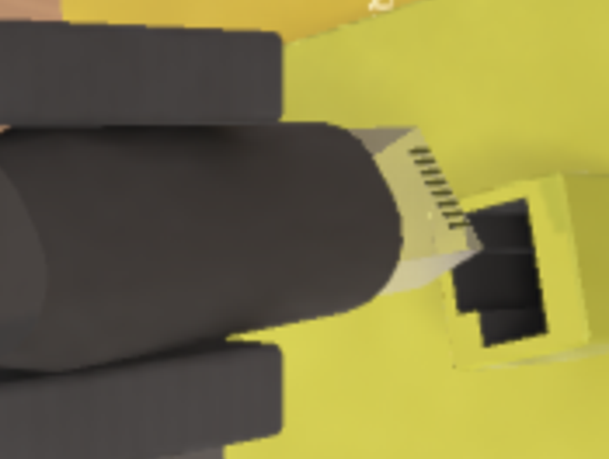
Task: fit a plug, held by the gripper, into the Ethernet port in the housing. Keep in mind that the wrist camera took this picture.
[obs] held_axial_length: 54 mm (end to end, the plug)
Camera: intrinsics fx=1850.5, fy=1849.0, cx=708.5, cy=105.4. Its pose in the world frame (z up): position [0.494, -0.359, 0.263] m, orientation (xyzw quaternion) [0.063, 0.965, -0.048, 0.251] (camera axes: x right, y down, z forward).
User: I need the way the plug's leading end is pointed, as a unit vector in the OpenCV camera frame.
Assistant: [0.33, 0.00, 0.94]
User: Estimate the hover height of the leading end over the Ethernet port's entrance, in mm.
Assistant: 11
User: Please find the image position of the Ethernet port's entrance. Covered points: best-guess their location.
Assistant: [504, 272]
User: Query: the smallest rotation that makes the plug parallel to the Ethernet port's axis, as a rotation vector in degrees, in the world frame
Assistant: [5, 10, 0]
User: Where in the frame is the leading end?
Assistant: [421, 206]
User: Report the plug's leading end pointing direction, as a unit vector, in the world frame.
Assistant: [0.17, -0.09, -0.98]
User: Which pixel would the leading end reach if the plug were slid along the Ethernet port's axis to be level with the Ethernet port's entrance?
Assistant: [499, 208]
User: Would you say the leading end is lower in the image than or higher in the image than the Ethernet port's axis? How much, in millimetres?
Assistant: 6 mm higher
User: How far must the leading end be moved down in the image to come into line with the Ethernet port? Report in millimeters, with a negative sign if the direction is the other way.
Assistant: +6
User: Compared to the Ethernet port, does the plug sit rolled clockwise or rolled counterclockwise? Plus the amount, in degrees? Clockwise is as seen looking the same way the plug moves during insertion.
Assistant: 18 deg counterclockwise
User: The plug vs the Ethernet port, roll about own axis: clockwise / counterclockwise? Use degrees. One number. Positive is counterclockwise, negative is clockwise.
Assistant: +18
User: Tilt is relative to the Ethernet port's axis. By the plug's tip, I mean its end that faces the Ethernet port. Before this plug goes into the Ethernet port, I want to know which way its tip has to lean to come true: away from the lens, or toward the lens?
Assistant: Toward the lens
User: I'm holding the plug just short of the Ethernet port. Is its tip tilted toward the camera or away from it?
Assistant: Away from the camera.
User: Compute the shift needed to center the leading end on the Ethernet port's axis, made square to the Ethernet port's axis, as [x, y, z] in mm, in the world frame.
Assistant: [-0.1, 5.7, 0.0]
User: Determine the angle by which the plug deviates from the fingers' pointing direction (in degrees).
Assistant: 14
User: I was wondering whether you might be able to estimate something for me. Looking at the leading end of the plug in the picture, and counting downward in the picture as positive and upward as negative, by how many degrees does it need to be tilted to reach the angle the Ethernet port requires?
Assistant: +4°
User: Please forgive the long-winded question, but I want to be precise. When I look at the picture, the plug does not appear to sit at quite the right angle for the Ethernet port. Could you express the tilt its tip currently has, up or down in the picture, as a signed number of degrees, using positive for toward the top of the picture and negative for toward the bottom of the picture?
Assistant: +4°
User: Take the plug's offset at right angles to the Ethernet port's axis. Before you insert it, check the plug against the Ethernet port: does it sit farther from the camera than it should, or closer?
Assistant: Farther
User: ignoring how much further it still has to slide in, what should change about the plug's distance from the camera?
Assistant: make it closer
